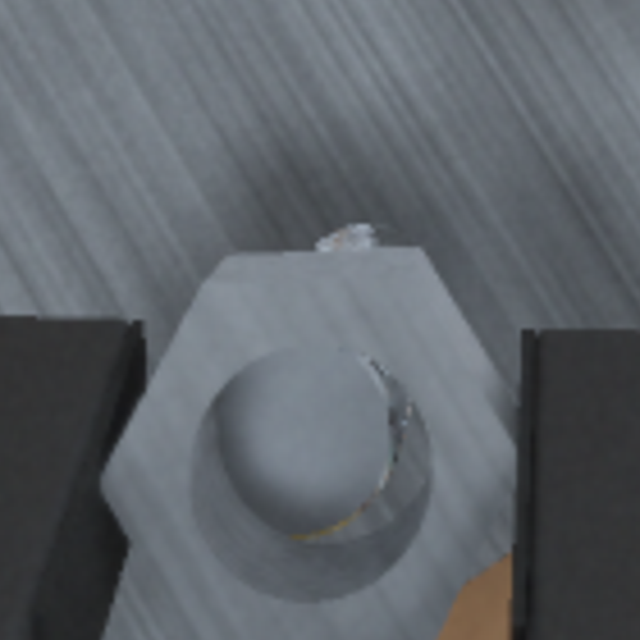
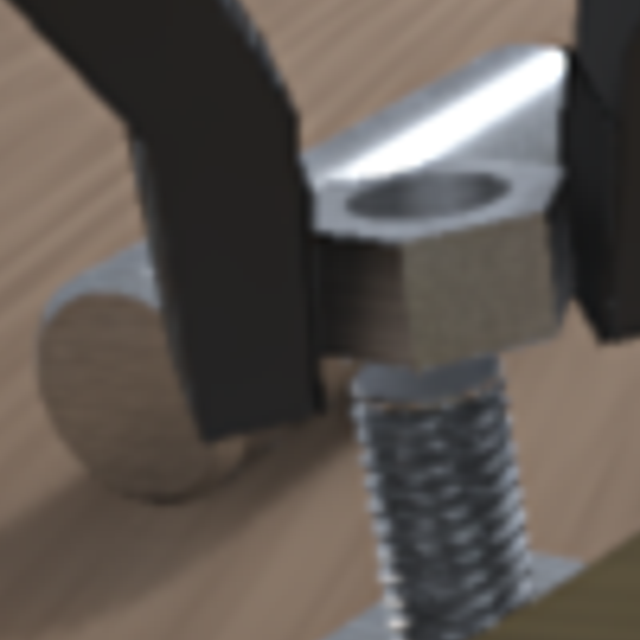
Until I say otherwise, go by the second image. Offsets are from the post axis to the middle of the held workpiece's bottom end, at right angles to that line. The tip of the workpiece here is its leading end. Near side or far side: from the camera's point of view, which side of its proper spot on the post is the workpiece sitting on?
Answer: Far side
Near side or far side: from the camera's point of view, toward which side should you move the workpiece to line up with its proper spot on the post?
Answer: Near side
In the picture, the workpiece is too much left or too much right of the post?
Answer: Too much right
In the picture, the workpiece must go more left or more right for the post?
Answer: More left
